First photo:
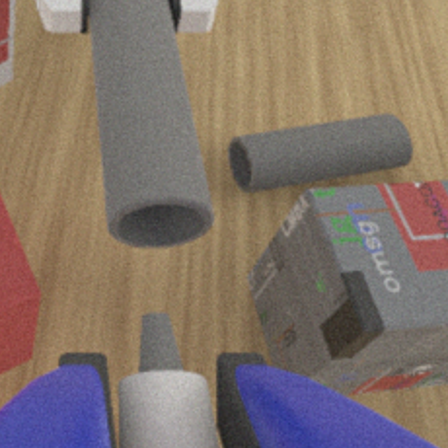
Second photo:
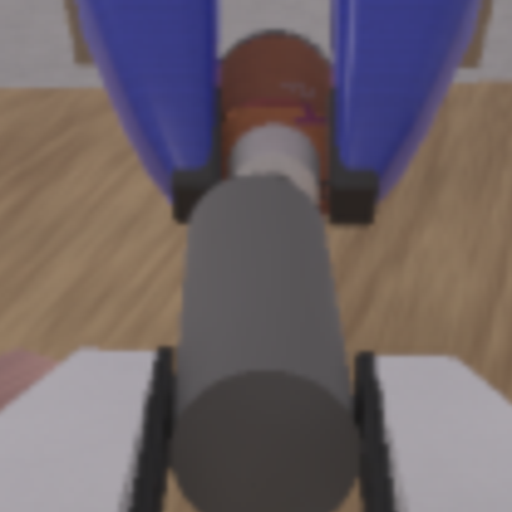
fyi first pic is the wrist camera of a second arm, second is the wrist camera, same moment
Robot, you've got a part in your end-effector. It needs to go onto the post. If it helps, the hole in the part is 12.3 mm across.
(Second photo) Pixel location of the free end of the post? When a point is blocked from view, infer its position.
(273,214)

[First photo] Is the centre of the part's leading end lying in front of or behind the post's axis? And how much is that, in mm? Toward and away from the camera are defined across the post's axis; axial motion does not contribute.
0.8 mm in front

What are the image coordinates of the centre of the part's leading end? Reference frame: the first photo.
(160,225)

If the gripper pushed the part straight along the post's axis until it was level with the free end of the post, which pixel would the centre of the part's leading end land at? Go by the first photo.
(171,314)

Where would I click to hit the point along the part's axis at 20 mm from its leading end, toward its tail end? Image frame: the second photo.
(259,311)

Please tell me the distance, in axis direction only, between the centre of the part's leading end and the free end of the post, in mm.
11.2

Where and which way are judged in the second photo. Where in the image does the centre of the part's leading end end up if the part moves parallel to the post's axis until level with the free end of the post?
(257,205)

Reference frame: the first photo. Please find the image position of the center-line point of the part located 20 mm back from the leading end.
(142,104)

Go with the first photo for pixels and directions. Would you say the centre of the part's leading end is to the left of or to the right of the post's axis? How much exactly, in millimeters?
2.0 mm right

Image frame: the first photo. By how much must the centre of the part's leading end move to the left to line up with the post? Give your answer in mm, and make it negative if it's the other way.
2.0

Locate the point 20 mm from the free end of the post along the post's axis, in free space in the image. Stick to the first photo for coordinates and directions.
(140,170)

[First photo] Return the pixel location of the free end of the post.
(155,317)

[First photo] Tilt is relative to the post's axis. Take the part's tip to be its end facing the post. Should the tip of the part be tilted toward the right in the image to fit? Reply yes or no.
no

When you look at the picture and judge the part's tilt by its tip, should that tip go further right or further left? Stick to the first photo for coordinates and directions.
The tip should go further left.

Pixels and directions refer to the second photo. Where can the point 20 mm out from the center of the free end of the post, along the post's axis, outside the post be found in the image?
(273,276)

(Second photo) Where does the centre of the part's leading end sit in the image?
(256,238)

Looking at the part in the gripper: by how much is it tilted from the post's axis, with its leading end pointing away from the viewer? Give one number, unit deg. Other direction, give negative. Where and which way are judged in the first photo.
-1

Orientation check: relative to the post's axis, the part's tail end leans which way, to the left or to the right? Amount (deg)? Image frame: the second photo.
2° right

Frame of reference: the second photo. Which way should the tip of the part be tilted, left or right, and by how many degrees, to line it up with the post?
Right, 2 degrees
